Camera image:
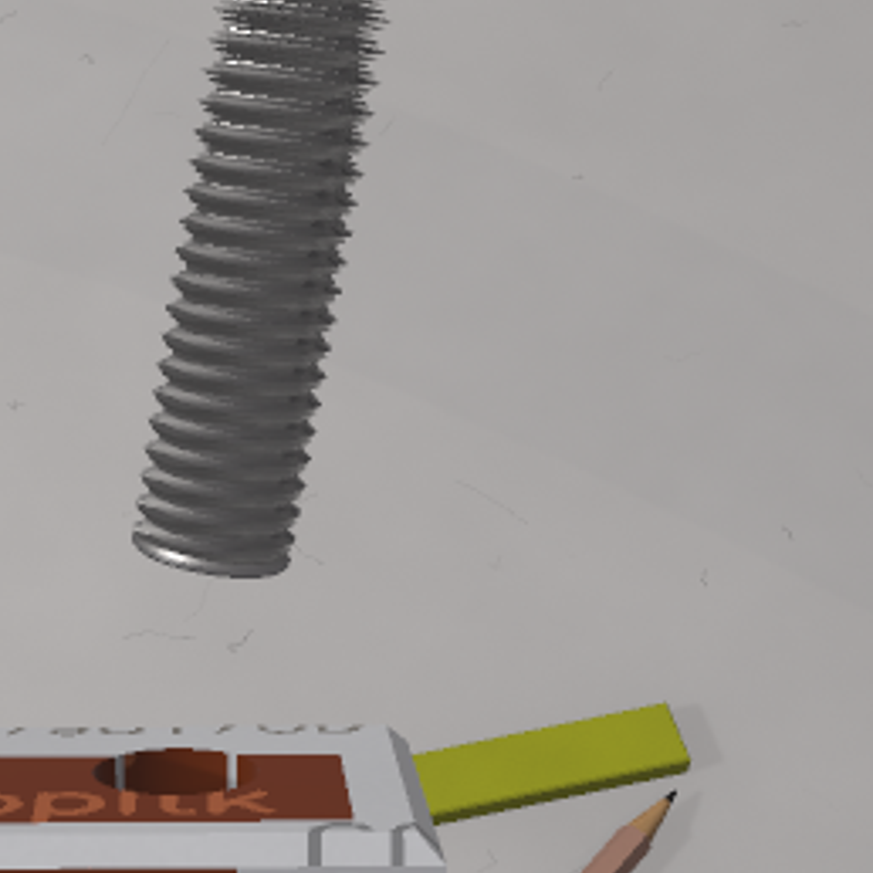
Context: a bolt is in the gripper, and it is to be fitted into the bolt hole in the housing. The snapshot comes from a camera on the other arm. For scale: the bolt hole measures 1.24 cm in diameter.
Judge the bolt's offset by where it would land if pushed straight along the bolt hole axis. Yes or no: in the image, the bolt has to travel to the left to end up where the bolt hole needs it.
Yes

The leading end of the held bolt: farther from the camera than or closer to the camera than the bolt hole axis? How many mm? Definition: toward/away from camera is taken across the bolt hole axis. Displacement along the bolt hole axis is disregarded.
Farther, 1.3 mm

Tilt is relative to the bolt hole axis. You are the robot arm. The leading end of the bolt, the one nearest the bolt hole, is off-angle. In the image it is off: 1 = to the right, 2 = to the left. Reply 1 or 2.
2

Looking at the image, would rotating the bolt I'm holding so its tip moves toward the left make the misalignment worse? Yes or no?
Yes

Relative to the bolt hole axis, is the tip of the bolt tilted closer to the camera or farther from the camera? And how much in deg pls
Farther, 4°

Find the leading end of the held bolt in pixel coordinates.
[210, 555]

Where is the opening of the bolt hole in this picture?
[175, 771]

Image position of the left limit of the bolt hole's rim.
[92, 771]

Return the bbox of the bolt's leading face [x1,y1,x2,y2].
[131, 531, 288, 579]

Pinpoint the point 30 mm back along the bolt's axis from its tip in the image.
[283, 124]

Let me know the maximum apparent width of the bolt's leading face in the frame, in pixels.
159 px

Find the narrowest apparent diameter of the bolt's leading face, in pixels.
41 px

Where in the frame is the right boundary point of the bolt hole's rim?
[259, 770]

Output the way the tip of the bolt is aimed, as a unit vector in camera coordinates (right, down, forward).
[-0.15, 0.91, 0.39]

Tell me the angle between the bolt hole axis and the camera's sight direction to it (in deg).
74°

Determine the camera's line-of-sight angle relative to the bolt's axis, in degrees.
75°

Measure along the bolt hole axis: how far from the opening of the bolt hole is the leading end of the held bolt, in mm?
15.8 mm

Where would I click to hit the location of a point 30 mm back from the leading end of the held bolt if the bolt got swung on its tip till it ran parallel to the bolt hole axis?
[208, 117]

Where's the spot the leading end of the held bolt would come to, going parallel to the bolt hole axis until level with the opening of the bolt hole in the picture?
[210, 766]

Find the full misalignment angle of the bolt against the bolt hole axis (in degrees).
10°
